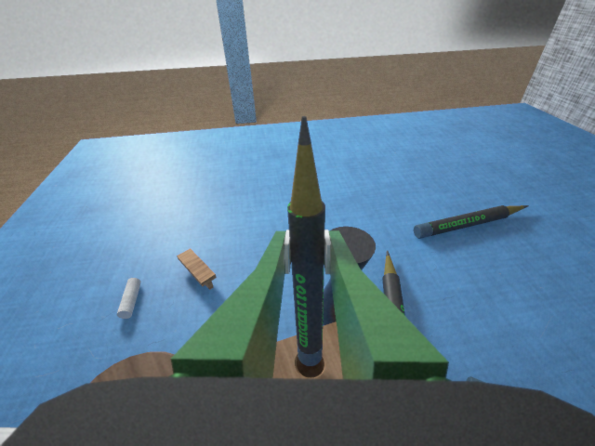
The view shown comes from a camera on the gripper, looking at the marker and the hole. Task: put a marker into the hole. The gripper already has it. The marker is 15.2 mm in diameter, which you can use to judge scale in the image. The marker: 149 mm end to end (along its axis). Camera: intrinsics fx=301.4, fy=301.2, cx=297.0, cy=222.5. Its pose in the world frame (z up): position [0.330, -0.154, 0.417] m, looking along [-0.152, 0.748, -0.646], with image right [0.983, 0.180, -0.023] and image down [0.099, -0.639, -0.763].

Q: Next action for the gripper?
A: Tilt the marker's top 2° to the near side, pivoting on its lower end. Then slide it straight in.

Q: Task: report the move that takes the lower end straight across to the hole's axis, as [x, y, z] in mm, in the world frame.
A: [0.4, -0.9, 0.0]

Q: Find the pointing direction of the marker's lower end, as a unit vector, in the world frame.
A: [0.02, -0.04, -1.00]

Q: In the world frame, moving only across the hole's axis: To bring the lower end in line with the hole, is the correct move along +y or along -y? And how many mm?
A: -y, 0.9 mm

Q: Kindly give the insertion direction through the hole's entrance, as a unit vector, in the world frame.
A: [0.00, 0.00, -1.00]
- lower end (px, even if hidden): x=310, y=355
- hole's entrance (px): x=310, y=362
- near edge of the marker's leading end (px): x=309, y=365
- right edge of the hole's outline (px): x=324, y=363
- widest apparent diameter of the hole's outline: 28 px
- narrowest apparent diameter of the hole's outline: 28 px
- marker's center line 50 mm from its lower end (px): x=308, y=305
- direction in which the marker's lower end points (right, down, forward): [0.04, 0.79, 0.61]
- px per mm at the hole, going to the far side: 1.6
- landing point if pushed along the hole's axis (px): x=310, y=361
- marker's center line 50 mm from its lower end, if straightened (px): x=310, y=308
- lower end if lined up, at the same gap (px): x=310, y=356
